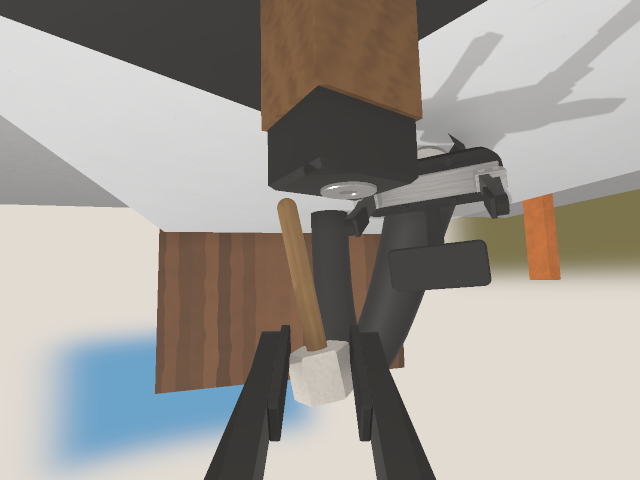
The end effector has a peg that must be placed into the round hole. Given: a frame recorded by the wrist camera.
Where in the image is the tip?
(285, 198)
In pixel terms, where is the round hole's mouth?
(348, 193)
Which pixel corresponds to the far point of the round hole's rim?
(347, 195)
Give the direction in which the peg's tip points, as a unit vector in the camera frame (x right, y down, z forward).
[-0.22, -0.97, 0.10]
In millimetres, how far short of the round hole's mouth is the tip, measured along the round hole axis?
5.8 mm
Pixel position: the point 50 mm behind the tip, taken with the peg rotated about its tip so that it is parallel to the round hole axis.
(287, 380)
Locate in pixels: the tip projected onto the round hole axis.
(349, 209)
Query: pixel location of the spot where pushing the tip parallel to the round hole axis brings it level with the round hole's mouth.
(284, 178)
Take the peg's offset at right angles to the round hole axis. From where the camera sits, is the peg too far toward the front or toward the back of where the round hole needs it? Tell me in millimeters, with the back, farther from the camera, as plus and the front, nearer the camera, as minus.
-19.1 mm
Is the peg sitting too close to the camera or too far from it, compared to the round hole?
Too close
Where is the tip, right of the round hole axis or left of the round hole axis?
Left
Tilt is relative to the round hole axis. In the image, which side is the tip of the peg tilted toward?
Left
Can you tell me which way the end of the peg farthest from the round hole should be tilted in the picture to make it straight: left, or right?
Left
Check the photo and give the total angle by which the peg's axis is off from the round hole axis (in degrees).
11 degrees
